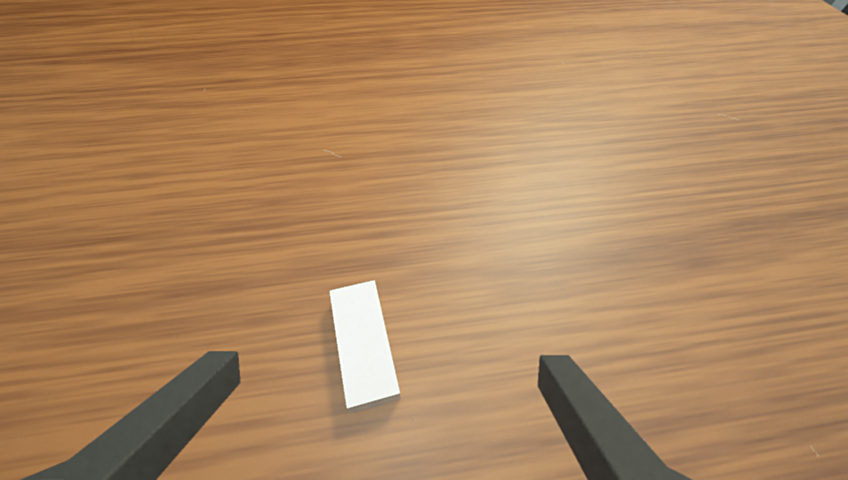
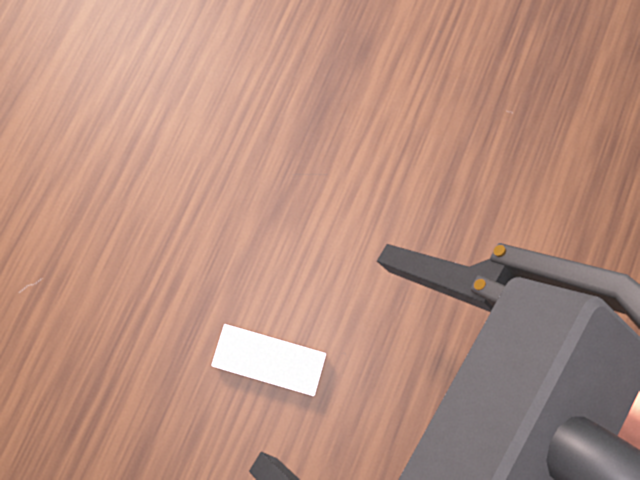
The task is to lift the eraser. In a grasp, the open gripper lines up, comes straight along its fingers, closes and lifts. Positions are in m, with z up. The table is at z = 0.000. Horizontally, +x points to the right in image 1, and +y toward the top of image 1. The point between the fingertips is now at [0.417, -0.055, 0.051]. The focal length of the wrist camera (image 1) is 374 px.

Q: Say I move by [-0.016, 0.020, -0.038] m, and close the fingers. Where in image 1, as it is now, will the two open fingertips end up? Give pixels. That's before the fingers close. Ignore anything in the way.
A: [249, 345] and [469, 348]

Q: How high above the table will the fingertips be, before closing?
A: 0.013 m

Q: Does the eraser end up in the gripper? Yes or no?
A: Yes

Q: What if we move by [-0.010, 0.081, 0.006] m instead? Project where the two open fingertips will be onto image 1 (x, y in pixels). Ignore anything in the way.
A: [263, 170] and [484, 173]

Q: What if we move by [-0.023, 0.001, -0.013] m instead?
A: [188, 375] and [462, 379]

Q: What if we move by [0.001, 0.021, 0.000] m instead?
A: [260, 305] and [531, 308]

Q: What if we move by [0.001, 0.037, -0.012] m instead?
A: [279, 281] and [516, 284]
